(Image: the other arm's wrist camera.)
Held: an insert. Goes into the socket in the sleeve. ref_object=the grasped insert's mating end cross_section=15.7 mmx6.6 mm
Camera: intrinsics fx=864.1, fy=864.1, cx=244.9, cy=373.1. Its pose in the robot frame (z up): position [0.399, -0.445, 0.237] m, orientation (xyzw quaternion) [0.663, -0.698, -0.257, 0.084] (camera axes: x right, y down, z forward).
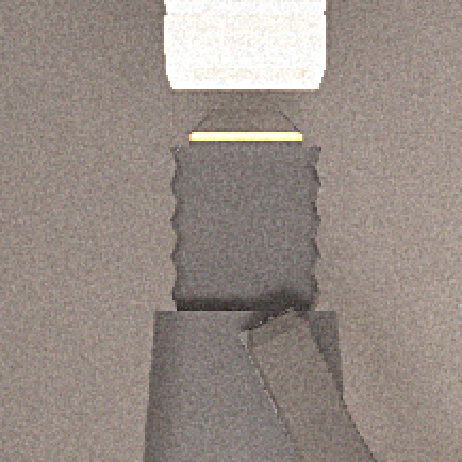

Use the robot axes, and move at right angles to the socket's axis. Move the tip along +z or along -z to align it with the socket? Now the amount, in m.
0.0000 m
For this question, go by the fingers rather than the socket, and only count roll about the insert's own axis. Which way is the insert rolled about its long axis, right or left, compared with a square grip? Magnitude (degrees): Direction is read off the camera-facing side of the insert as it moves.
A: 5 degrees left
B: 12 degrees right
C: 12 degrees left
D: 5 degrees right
C
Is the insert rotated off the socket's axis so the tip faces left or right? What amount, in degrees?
0 degrees
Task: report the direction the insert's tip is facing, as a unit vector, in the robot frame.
[0.91, 0.00, -0.41]
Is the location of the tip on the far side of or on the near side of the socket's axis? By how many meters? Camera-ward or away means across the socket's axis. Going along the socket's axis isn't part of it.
0.0000 m
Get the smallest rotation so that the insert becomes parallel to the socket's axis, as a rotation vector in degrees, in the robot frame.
[0, 0, 0]
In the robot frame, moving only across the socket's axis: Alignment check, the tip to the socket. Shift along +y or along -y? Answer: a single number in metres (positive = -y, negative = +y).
-0.0001
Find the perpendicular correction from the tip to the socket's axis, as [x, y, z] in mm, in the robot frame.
[0.0, 0.1, 0.0]
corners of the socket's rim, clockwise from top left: (183, 69), (307, 69), (303, 84), (187, 84)
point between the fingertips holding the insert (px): (245, 319)
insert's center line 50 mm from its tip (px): (245, 453)
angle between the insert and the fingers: 26 degrees
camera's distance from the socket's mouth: 13.2 cm
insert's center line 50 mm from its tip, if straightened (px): (245, 453)
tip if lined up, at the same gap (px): (245, 112)
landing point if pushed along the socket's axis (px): (245, 77)
